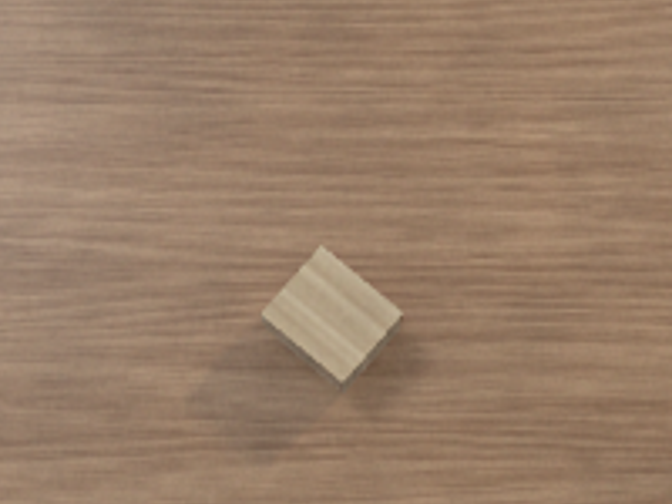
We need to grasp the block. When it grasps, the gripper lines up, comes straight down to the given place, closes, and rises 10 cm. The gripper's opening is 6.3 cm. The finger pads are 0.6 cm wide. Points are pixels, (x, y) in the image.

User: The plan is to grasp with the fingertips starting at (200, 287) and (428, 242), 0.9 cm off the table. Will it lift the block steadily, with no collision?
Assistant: No.
